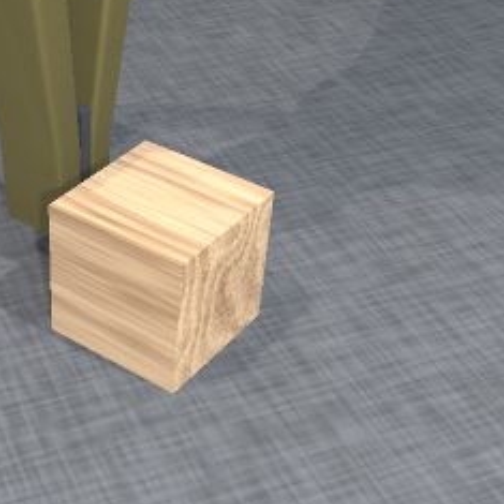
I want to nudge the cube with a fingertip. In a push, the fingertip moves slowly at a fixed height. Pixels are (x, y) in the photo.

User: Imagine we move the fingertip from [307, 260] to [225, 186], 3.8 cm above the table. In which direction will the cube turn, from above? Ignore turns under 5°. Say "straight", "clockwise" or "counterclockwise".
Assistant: counterclockwise
